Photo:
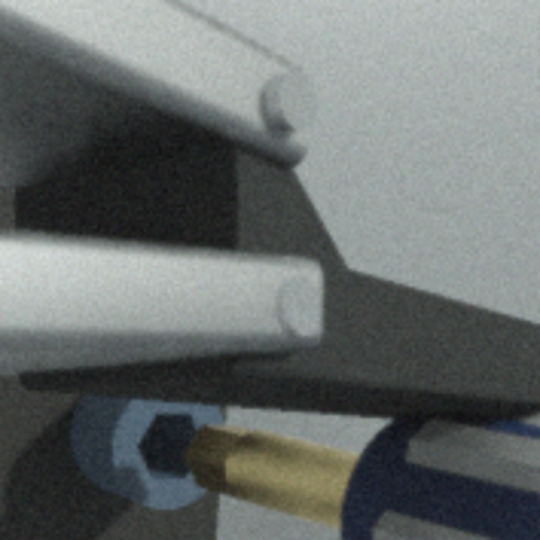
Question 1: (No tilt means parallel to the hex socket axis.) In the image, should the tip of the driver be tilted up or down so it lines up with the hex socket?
up

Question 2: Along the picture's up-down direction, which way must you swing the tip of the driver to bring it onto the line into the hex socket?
Upward

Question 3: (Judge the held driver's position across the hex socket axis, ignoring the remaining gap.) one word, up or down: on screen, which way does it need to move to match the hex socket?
down
